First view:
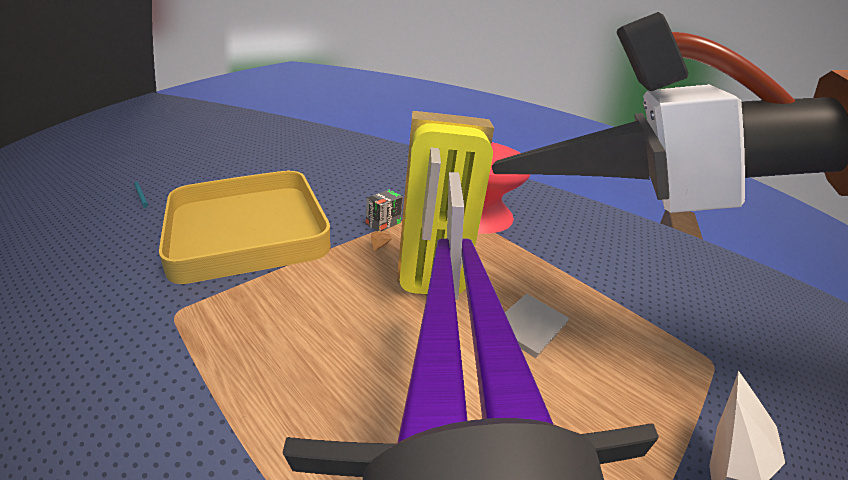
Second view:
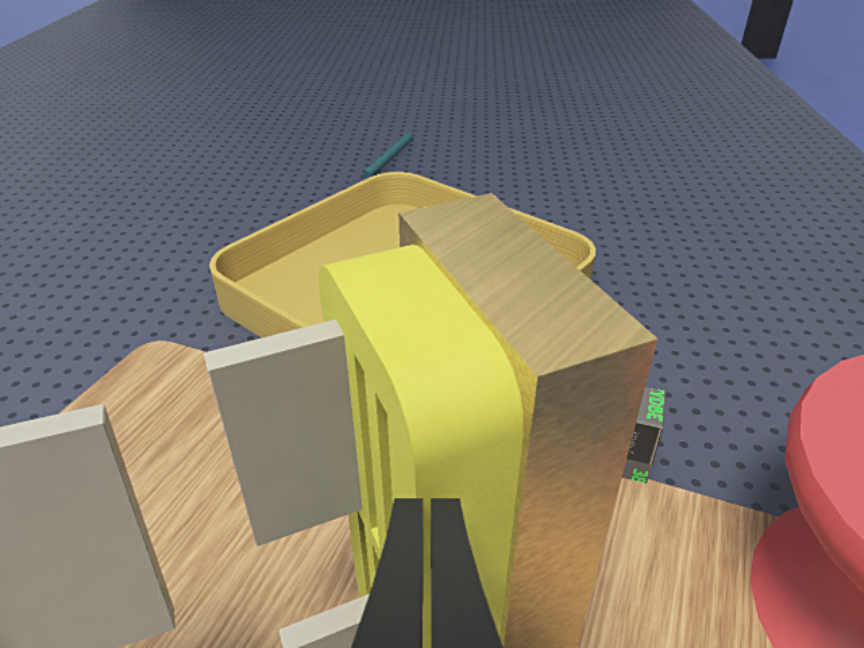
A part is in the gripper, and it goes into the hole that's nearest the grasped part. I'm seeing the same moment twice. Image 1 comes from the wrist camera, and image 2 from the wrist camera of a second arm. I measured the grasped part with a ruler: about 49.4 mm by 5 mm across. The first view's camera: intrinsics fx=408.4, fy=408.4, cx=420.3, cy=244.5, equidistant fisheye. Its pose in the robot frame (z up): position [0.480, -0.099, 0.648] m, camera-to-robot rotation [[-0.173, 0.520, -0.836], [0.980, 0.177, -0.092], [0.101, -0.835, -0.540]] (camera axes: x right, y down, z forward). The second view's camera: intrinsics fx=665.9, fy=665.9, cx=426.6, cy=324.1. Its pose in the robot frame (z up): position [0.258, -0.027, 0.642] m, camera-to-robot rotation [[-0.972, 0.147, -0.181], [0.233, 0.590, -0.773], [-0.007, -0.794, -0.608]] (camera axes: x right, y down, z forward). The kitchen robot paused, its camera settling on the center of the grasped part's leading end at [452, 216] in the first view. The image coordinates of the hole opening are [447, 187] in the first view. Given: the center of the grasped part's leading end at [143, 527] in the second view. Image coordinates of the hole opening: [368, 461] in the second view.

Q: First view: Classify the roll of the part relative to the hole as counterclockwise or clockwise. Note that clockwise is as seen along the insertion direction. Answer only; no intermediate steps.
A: Counterclockwise
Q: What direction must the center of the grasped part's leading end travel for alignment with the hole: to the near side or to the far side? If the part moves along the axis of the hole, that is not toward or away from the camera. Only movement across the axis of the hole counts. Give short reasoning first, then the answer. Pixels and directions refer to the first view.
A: The first view: leading end at [452, 216], hole at [447, 187]
The second view: leading end at [143, 527], hole at [368, 461]
Let g be the gap along the axis, d the offset away from the first view's camera, and s the offset to the right in the first view
s ≈ 0.4 mm
In the first view it looks 15.4 mm out along the axis: 0.42 g + 0.91 d = 15.4
In the second view it looks 39.4 mm out along the axis: 0.98 g + 0.1 d - 0.14 s = 39.4
Solving: g = 40.4 mm, d = -1.7 mm
Answer: Far side
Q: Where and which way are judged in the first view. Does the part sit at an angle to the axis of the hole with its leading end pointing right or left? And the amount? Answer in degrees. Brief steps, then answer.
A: Leading end at [452, 216]
30 mm back along its center line: [454, 245]
If it were straight, that would be at [456, 247]
The difference has a component of 1.5 px left
At about 2.15 px/mm, that's 1.5 / 2.15 = 0.7 mm
Its tail end leans asin(0.7 / 30) = 1° that way, so its leading end points right
Answer: Right, 1 degree
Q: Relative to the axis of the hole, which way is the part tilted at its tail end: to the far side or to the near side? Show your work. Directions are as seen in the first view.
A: If it were straight, the part would be seen about 29° from end-on
It's seen about 27° from end-on
Its tail end leans 29 - 27 = 2° to the near side, so its leading end points to the far side
Answer: Near side
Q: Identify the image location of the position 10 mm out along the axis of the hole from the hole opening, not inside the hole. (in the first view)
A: [448, 194]
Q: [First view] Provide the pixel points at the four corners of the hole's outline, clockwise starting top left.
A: [448, 149], [457, 150], [446, 222], [438, 221]
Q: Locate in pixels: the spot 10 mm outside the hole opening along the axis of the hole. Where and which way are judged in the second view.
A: [317, 477]
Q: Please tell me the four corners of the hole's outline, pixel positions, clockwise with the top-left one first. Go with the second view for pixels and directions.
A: [353, 352], [364, 371], [379, 549], [370, 529]
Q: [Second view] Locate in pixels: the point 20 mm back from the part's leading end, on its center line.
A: [11, 564]
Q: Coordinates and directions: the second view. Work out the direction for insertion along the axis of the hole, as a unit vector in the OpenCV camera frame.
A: [0.92, -0.25, 0.31]
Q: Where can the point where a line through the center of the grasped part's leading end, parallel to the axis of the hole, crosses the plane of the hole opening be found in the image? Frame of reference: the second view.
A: [367, 454]
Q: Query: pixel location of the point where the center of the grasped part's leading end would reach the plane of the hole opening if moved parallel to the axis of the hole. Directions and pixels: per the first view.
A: [447, 184]
